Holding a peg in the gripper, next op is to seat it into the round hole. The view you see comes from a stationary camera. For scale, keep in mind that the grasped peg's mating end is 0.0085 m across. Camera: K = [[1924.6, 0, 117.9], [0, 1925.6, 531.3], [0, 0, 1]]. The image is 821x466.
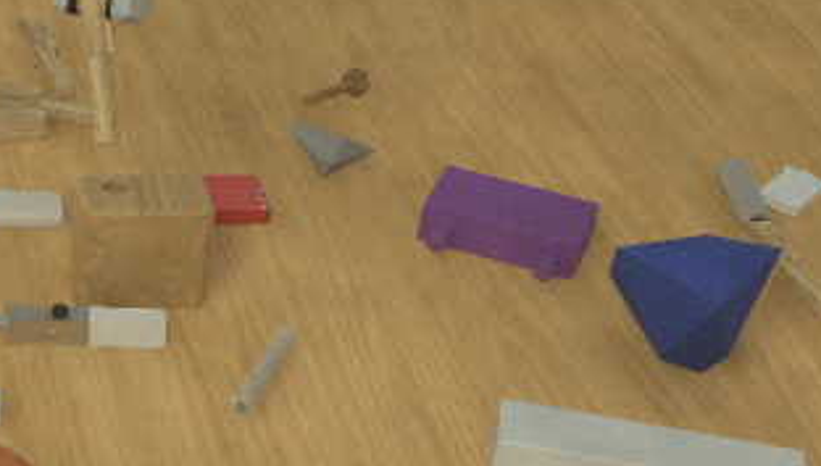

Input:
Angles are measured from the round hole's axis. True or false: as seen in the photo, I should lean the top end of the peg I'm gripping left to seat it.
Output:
False
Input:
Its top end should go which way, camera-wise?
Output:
Toward the camera.
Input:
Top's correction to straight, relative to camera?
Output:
7° toward the camera.
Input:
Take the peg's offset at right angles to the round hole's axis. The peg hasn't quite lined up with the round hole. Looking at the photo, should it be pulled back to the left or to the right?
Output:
It should be pulled back to the right.
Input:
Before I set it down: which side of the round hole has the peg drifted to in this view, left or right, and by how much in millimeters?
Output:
Left, 3.9 millimeters
